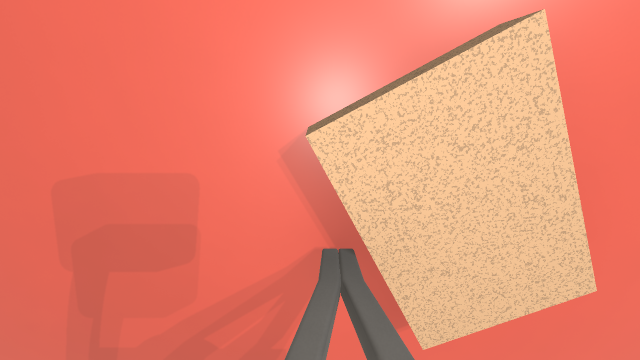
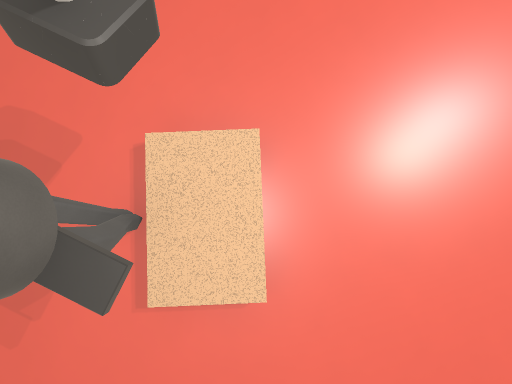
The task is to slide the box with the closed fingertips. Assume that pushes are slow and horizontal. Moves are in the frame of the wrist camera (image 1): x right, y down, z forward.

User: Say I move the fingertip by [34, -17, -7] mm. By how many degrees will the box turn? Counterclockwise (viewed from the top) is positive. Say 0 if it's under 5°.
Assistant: 0

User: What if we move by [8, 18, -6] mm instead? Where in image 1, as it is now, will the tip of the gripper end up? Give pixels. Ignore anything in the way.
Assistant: [354, 294]

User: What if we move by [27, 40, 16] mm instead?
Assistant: [380, 314]

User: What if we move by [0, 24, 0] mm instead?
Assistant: [337, 300]
